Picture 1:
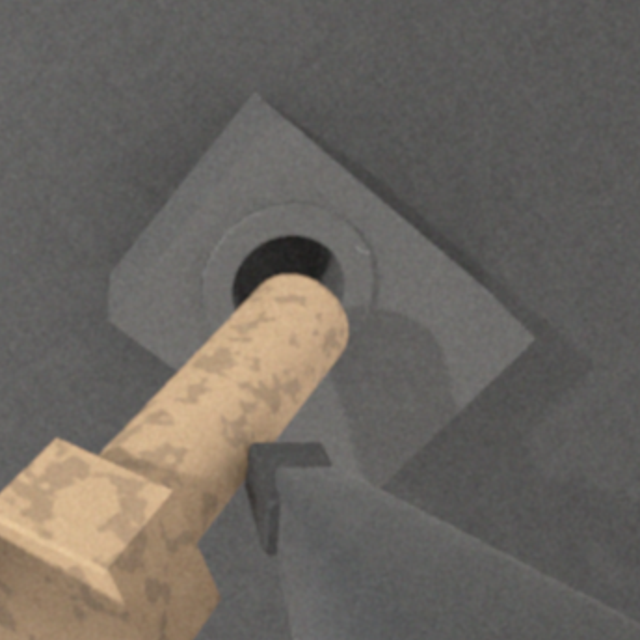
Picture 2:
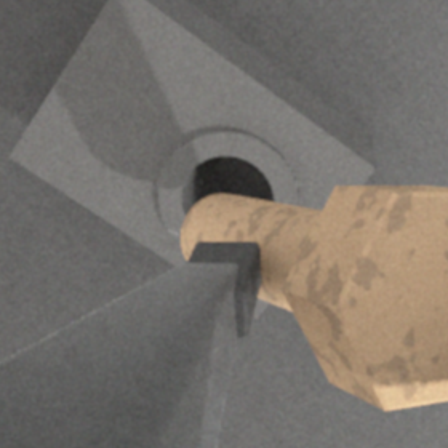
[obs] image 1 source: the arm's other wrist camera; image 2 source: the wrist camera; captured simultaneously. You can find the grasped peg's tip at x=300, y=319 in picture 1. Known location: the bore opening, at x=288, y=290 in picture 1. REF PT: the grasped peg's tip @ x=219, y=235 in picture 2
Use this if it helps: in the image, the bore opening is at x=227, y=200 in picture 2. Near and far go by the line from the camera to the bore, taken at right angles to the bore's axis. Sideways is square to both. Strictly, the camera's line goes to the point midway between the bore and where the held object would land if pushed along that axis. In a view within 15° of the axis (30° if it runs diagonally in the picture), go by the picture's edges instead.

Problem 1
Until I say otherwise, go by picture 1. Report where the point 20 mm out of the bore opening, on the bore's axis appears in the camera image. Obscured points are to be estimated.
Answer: x=306, y=331
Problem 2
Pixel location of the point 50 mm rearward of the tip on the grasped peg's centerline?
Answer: x=142, y=504
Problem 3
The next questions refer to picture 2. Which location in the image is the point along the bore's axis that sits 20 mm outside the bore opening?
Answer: x=214, y=232
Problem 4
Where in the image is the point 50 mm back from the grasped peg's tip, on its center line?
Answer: x=350, y=273
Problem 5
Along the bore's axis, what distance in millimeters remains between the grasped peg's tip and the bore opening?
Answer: 18.1 mm
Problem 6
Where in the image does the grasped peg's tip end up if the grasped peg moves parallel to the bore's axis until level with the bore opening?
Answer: x=231, y=206
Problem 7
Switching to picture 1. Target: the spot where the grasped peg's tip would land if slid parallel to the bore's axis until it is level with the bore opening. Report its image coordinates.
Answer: x=284, y=283
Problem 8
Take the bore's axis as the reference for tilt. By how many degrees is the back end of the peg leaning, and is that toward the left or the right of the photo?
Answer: 33°, toward the left.
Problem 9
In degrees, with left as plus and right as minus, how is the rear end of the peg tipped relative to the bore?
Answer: +33°
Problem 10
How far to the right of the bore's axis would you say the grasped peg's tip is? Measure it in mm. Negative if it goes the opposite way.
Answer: 0.0
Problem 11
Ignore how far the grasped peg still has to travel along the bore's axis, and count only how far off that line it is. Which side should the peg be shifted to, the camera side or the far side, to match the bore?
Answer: The far side, 1.5 mm.
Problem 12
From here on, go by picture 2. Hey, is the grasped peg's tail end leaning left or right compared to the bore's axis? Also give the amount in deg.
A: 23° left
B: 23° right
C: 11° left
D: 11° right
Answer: B
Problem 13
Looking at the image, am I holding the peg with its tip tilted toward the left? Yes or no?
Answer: Yes
